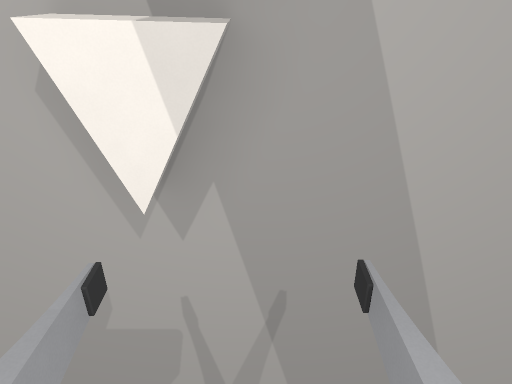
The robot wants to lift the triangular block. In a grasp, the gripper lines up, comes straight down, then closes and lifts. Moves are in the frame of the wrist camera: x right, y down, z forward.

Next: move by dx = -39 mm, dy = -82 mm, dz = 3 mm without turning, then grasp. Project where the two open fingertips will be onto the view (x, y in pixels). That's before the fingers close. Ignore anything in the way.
(9, 65) and (254, 62)

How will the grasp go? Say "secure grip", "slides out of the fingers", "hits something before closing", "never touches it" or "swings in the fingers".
secure grip
